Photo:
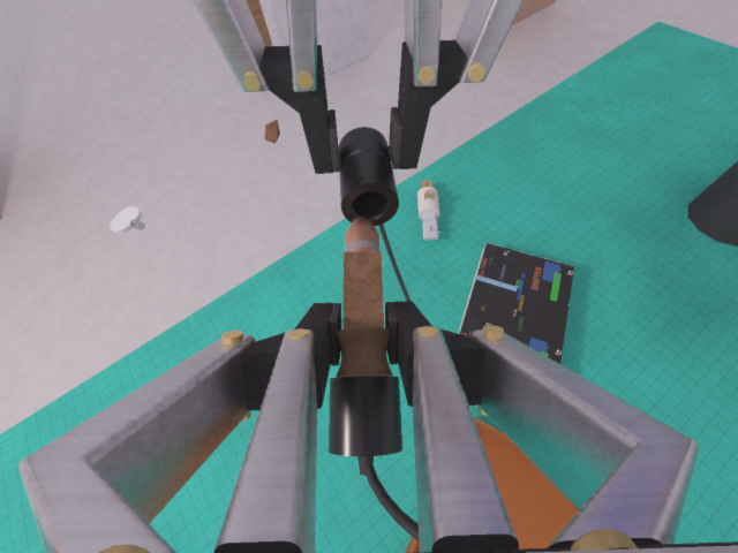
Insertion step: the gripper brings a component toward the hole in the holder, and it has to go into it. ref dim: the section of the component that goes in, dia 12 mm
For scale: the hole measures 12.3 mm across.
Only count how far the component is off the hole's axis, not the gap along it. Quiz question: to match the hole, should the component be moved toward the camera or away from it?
Toward it
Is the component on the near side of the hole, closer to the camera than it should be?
No
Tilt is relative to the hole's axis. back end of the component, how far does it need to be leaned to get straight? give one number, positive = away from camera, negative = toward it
-14°
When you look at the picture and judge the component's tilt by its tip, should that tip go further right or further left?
The tip should go further left.
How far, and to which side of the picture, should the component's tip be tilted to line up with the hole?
4° to the left
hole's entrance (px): (370, 206)
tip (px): (361, 220)
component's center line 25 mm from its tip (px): (363, 286)
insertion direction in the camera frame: [-0.08, -0.82, 0.56]
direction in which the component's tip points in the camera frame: [-0.02, -0.94, 0.34]
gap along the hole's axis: 3.3 mm
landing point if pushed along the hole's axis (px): (361, 214)
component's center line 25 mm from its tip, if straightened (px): (367, 277)
